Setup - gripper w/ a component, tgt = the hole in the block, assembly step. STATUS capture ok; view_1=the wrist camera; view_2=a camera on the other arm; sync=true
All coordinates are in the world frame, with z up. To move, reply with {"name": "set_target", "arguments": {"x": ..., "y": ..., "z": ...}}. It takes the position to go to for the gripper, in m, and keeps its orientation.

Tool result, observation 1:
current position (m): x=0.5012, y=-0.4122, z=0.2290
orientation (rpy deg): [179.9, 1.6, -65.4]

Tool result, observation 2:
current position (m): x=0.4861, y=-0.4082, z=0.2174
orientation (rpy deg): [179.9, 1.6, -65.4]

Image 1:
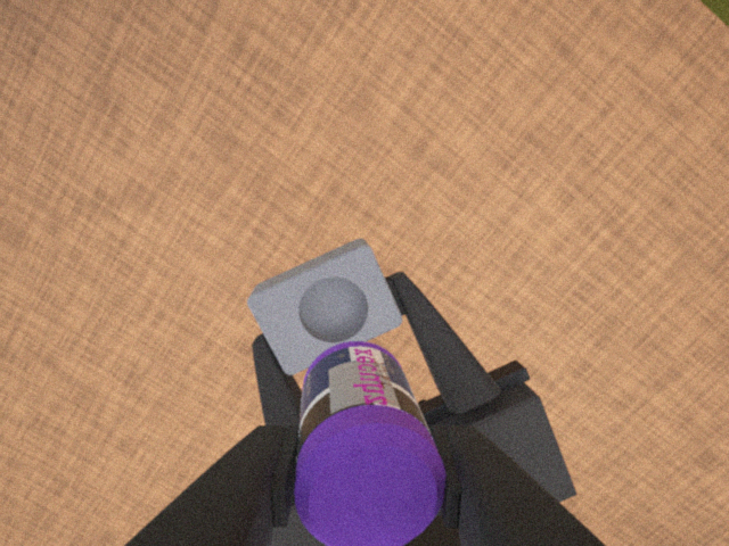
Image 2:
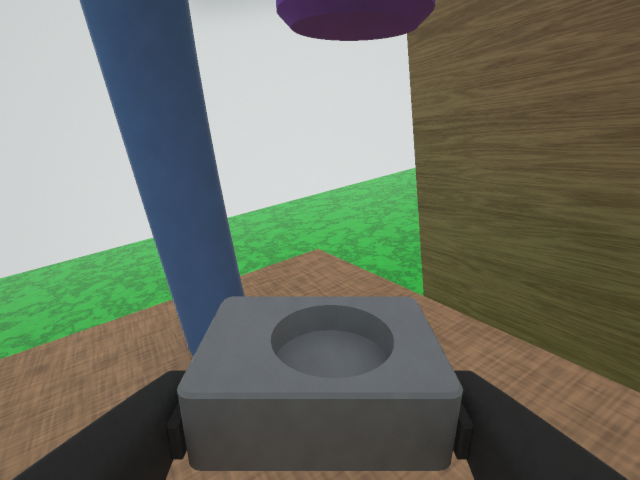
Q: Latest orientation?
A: [179.9, 1.6, -65.4]
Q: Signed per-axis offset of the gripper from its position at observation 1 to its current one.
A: x=-0.0151, y=0.0040, z=-0.0116
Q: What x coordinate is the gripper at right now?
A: 0.4861
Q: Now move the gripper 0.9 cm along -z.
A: {"name": "set_target", "arguments": {"x": 0.4861, "y": -0.4082, "z": 0.2084}}
